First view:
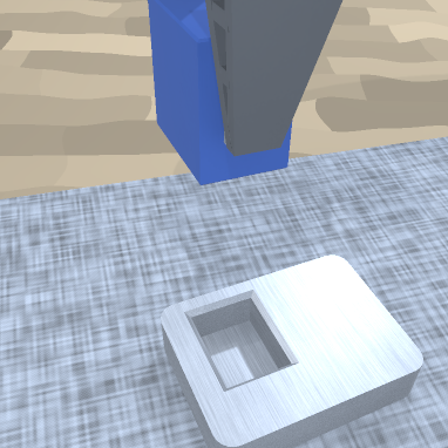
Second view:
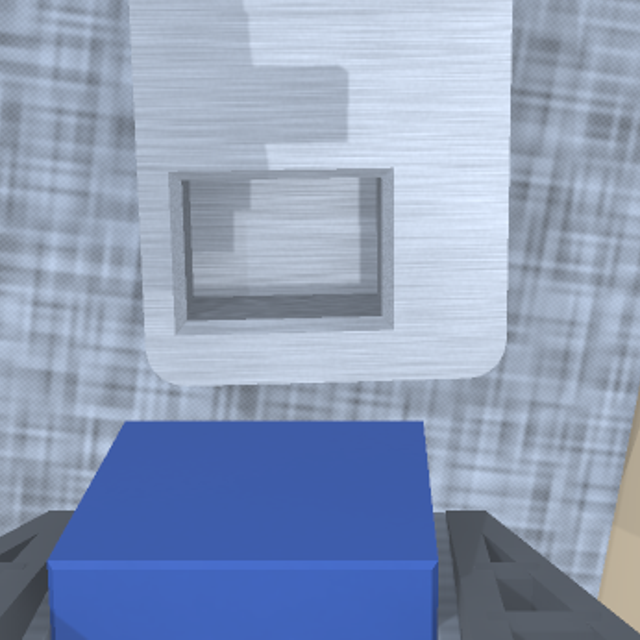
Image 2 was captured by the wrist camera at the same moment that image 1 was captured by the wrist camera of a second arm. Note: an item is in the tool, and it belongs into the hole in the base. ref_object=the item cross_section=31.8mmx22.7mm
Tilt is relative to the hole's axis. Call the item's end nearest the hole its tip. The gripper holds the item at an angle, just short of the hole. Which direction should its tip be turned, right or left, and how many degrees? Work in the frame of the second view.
Left, 3.6 degrees
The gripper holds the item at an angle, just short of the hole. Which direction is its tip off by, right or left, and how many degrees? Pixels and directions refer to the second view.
Right, 3.6 degrees
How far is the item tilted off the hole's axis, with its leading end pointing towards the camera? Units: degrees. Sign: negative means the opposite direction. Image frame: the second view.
-2.0
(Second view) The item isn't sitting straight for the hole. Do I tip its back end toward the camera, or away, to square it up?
Away
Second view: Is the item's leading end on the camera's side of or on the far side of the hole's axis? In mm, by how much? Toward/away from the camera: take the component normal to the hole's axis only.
Far side, 7.6 mm
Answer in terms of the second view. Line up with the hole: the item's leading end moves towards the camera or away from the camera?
Towards
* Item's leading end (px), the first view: (219, 146)
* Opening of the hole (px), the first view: (239, 336)
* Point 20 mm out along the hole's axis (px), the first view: (241, 300)
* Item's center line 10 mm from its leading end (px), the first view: (219, 109)
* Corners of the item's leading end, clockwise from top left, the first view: (159, 125), (234, 113), (284, 168), (201, 185)
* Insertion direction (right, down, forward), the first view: [-0.05, 0.70, 0.72]
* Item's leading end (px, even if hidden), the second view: (276, 518)
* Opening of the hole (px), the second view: (283, 252)
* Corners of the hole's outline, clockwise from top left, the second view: (180, 183), (382, 179), (382, 319), (186, 324)
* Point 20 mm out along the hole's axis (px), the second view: (281, 285)
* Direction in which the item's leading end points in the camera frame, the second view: [0.00, -0.18, 0.98]
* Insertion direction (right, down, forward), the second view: [-0.06, -0.22, 0.97]
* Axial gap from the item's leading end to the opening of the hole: 83.4 mm
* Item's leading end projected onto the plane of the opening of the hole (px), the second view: (284, 294)
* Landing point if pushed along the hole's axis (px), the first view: (220, 343)
